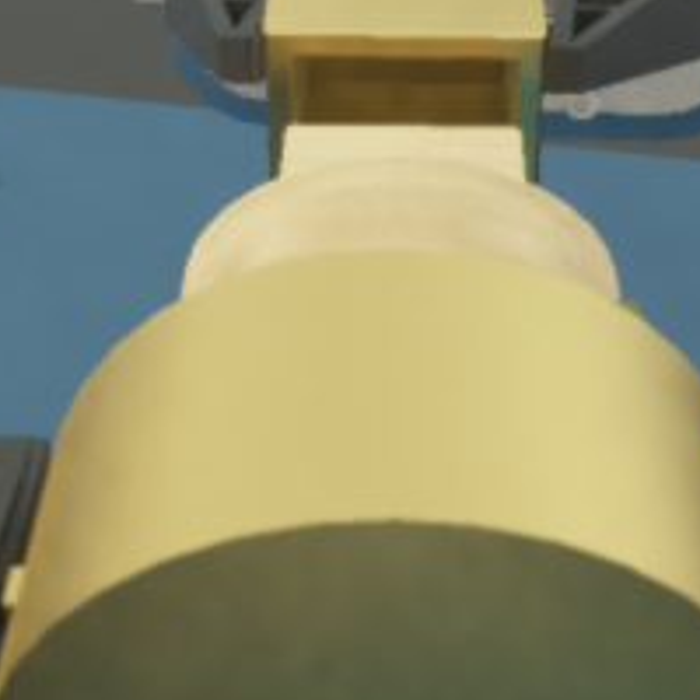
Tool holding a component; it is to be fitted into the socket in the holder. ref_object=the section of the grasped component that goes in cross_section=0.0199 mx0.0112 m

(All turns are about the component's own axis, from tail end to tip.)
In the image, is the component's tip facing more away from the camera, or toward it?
away

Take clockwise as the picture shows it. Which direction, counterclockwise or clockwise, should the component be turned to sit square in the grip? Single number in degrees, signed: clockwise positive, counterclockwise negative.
0
